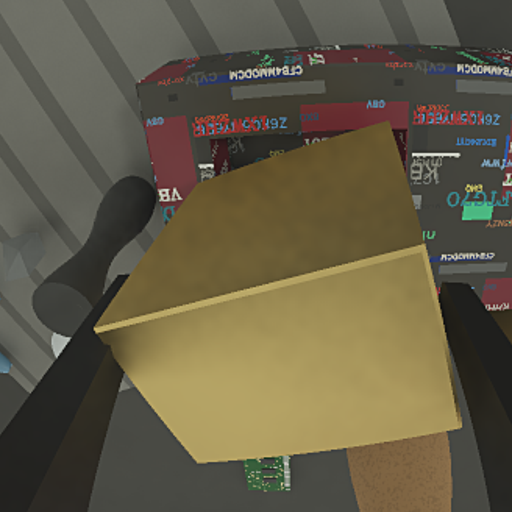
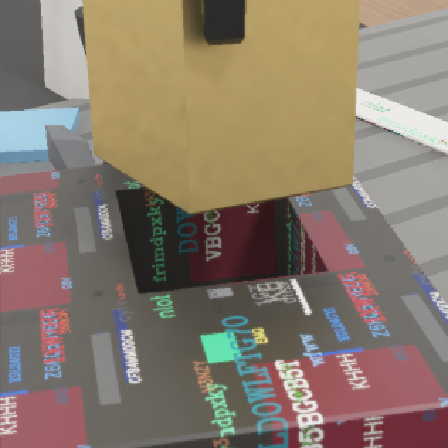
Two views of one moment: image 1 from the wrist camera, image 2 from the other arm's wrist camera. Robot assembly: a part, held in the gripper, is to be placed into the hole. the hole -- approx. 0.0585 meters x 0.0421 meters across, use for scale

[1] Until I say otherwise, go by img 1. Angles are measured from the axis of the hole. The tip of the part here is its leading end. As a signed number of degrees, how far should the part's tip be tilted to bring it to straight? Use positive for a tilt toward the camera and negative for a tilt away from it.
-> +2°
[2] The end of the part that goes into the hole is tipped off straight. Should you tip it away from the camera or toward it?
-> toward
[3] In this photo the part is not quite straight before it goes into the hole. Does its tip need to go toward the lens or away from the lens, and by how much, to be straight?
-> Toward the lens, 2°
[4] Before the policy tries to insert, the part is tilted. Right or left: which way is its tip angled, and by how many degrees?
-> Right, 6 degrees
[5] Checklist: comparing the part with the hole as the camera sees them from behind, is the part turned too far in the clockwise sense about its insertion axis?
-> No
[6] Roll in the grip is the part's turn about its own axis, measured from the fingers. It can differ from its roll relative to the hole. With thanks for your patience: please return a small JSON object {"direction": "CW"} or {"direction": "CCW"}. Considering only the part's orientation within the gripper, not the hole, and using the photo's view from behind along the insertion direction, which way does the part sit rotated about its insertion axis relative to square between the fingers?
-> {"direction": "CCW"}
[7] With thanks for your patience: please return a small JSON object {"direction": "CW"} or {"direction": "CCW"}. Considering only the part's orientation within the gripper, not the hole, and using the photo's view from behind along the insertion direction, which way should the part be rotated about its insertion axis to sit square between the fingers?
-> {"direction": "CW"}
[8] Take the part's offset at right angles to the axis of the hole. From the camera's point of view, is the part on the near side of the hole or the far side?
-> The near side.
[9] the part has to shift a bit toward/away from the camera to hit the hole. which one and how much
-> away, 1.3 mm
